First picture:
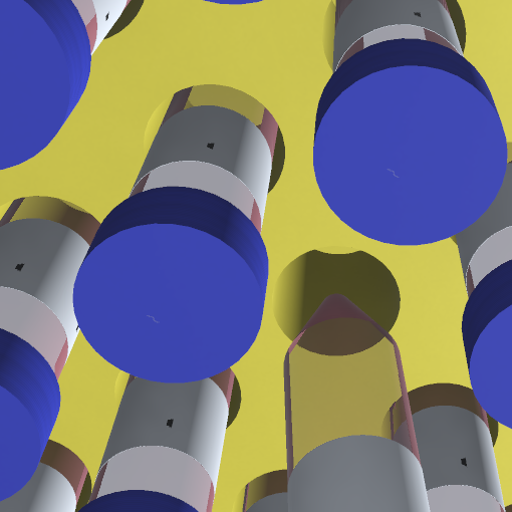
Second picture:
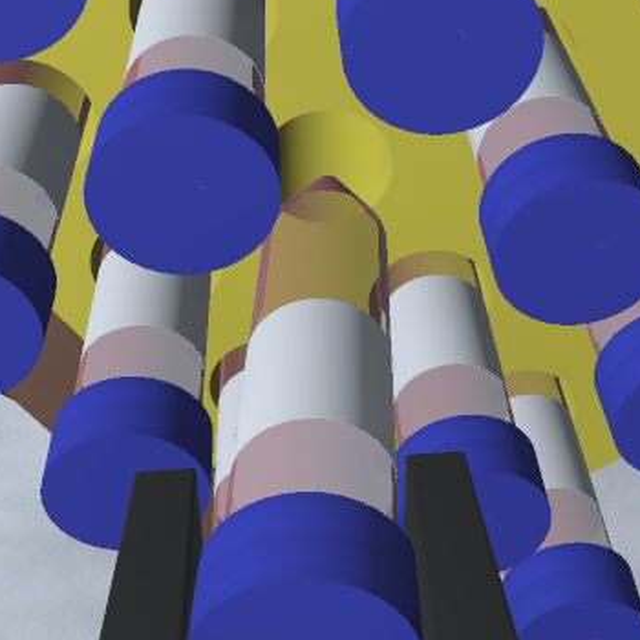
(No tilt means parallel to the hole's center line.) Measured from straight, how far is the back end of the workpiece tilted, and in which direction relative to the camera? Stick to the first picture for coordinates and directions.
4°, away from the camera
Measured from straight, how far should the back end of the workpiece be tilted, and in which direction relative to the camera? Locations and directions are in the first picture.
4°, toward the camera
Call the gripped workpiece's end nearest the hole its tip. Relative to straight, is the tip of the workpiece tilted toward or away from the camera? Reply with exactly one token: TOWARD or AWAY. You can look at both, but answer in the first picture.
TOWARD
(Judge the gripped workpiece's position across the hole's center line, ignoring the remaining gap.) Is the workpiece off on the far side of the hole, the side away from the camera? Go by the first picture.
No
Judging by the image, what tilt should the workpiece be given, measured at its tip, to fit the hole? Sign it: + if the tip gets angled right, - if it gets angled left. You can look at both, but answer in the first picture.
4°
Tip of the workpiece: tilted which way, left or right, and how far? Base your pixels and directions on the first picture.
4° to the left
